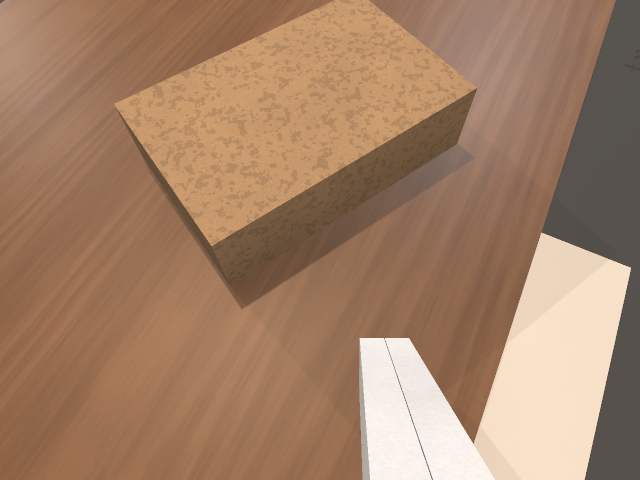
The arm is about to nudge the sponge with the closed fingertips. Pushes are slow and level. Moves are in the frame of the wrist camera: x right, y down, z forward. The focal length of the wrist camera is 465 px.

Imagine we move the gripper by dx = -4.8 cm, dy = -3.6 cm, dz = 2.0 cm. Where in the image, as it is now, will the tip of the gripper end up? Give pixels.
[221, 228]

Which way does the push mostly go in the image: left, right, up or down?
left

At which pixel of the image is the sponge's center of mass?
[298, 125]

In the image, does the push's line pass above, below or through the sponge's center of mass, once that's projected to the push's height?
Below it

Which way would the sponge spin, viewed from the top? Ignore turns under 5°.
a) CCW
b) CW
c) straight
b

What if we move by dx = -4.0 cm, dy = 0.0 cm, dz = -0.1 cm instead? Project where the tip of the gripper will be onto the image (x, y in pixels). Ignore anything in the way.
[234, 358]
